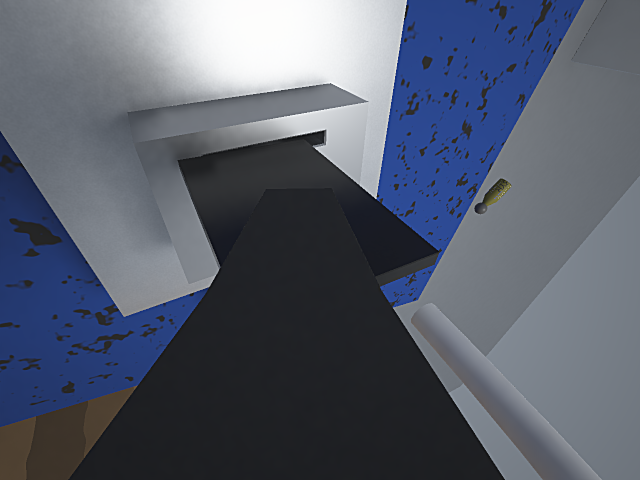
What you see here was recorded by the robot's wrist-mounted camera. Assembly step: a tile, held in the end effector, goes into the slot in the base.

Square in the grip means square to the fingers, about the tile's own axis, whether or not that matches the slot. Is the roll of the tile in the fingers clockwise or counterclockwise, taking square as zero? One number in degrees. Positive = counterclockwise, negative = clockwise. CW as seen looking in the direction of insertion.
-2

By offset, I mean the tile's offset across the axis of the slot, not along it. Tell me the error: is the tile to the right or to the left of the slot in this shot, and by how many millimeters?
To the left, 8.5 millimeters

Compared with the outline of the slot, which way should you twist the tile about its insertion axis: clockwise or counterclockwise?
Twist it counterclockwise.

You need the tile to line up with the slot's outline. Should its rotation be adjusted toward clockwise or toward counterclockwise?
It should be adjusted toward counterclockwise.

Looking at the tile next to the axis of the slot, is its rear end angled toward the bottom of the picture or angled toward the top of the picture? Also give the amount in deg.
0°

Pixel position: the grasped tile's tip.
(245, 153)

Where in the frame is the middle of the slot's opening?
(269, 149)

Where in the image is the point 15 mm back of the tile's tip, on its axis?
(261, 173)

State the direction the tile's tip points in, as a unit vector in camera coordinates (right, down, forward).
[-0.46, -0.58, 0.67]

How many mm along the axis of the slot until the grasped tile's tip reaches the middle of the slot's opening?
0.2 mm

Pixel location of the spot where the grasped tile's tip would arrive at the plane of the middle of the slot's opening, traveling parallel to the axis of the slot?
(245, 153)
